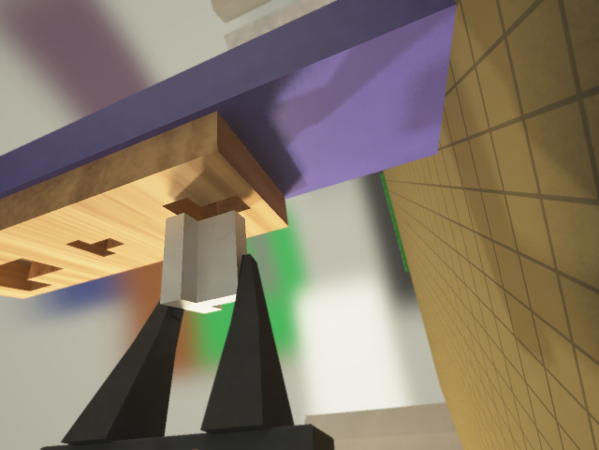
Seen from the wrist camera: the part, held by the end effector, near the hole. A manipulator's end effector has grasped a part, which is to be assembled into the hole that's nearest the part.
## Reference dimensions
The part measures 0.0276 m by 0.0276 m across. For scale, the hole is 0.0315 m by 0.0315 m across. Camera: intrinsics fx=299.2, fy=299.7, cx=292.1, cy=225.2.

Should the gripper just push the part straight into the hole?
Yes. It's lined up and straight, so push it straight in.
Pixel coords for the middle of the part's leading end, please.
(212, 222)
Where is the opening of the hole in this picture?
(213, 211)
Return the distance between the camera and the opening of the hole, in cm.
14.4 cm
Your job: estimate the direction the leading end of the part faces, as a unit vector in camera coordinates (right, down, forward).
[-0.12, -0.89, 0.44]
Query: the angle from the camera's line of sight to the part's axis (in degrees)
62°
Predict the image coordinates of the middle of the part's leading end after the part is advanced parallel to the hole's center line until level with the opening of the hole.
(212, 210)
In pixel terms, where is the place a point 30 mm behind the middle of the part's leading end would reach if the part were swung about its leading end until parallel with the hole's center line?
(213, 288)
